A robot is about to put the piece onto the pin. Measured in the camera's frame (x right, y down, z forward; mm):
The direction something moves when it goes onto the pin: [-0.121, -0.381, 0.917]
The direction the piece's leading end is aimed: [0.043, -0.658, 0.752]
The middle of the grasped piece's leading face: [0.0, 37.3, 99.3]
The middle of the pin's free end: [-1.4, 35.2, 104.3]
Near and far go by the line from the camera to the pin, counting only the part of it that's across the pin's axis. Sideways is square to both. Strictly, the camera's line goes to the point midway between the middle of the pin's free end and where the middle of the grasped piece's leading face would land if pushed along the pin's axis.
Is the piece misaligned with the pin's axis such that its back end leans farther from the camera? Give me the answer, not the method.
yes

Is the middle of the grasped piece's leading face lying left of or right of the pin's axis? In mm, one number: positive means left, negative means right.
-0.8

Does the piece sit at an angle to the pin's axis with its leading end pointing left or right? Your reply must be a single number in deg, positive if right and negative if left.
11
